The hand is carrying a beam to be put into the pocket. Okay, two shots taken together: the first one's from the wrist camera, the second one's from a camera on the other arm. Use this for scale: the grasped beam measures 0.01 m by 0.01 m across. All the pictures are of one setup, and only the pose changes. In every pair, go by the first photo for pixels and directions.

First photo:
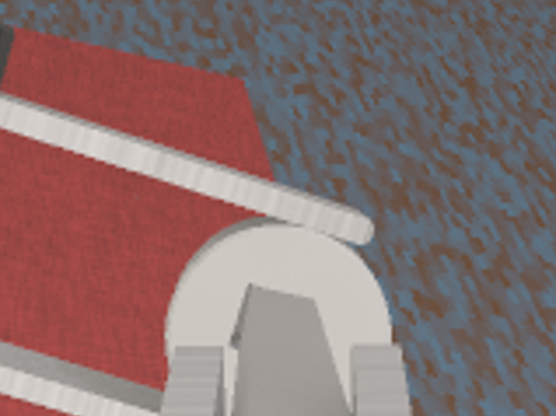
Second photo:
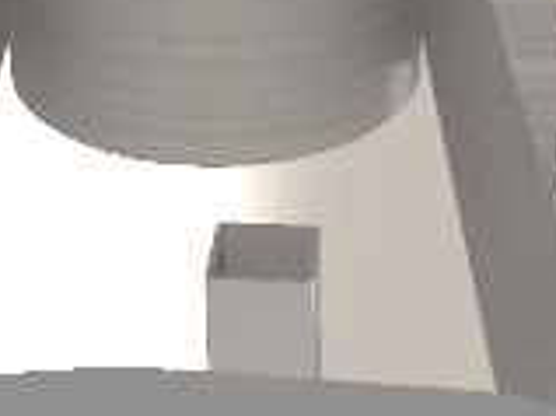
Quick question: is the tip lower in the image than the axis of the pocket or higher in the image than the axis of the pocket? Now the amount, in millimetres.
higher, 2.4 mm

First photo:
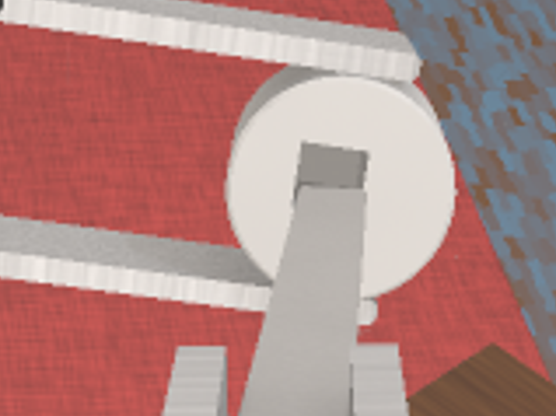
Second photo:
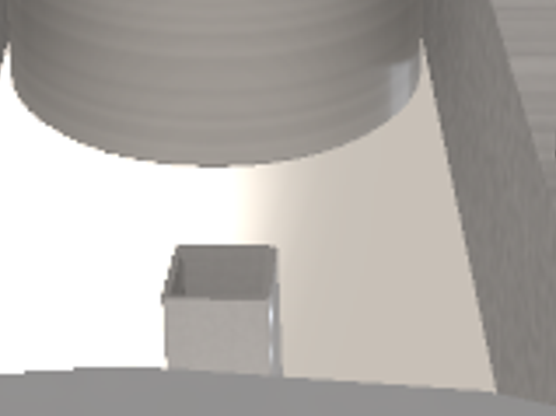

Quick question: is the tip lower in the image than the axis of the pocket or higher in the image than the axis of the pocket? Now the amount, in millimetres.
lower, 1.5 mm

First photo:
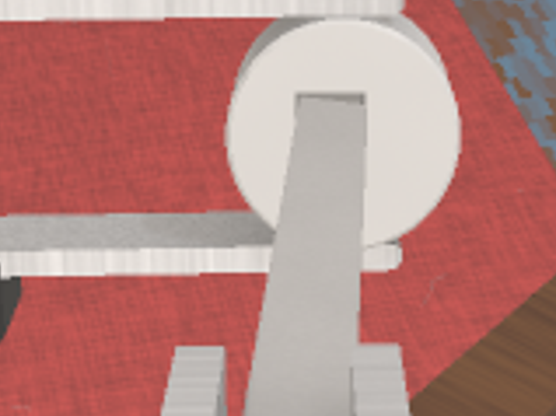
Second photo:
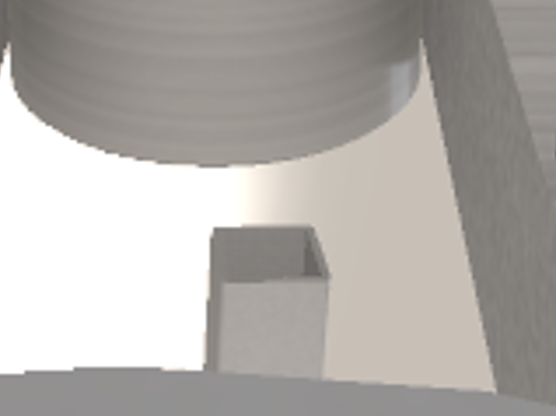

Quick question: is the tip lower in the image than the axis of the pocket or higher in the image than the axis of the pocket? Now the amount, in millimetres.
higher, 3.1 mm

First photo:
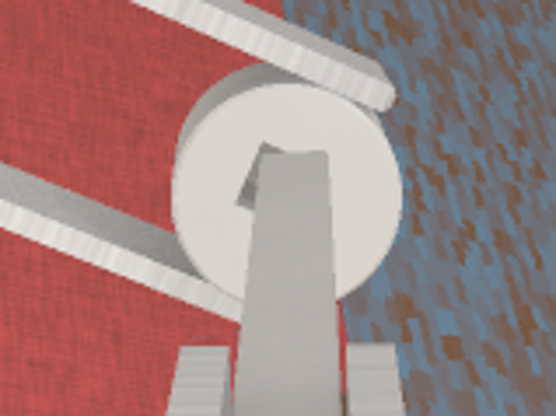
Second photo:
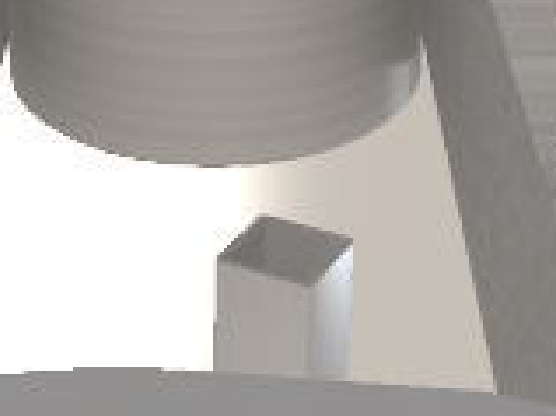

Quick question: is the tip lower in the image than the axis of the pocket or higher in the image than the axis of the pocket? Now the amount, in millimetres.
higher, 4.2 mm

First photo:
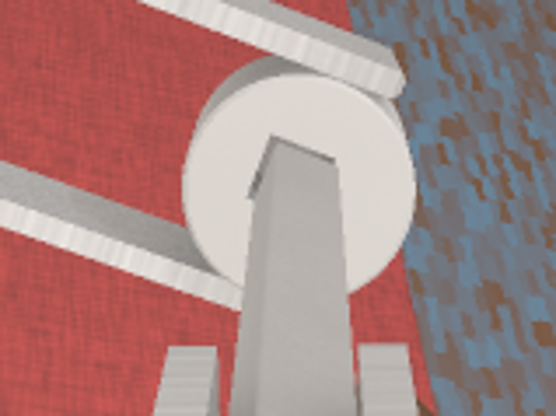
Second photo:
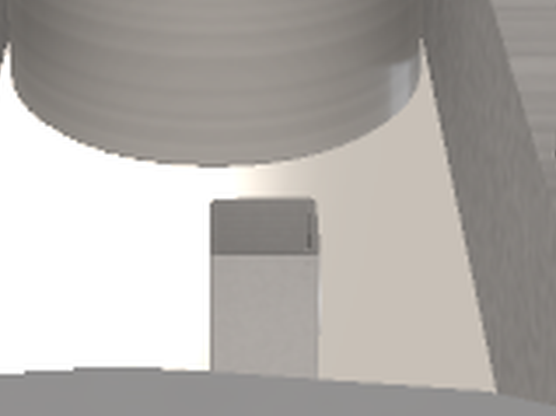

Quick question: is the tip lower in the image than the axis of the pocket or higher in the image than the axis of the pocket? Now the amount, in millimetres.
higher, 2.4 mm

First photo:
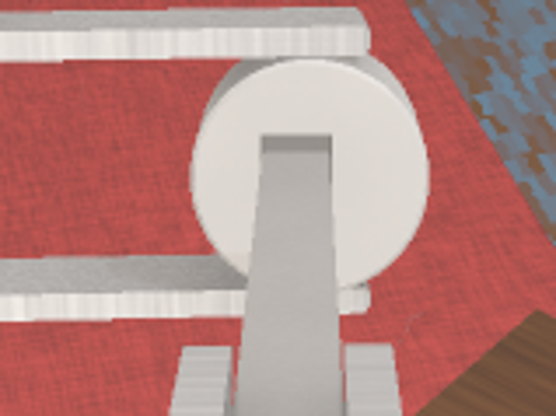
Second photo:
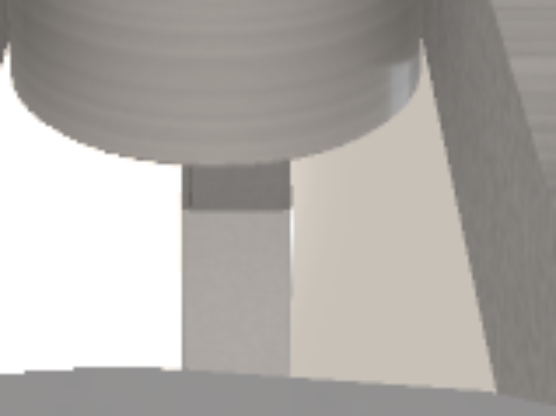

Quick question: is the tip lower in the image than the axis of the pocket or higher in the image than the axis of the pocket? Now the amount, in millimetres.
0.0 mm
